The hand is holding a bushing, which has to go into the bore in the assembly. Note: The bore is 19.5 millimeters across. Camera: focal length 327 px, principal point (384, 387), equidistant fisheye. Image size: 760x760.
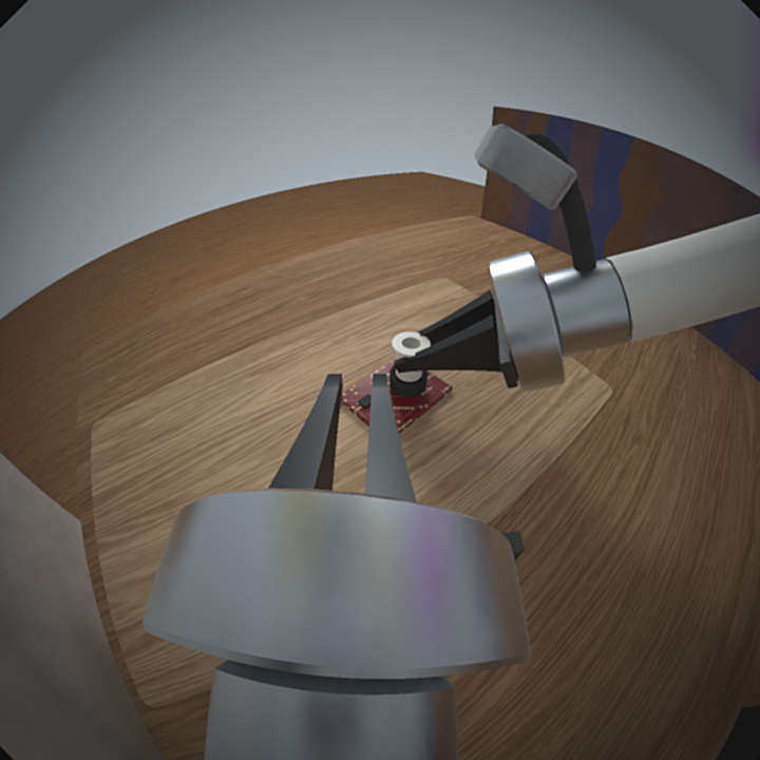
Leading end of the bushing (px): (408, 372)
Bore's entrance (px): (408, 373)
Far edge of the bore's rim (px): (409, 364)
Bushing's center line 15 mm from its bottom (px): (410, 356)
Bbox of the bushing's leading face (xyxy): [395, 363, 421, 381]
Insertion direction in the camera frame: [-0.01, 0.70, 0.71]
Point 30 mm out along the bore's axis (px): (411, 340)
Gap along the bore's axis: 0.8 mm
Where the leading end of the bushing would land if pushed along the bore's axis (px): (408, 373)
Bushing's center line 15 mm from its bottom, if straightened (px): (410, 356)
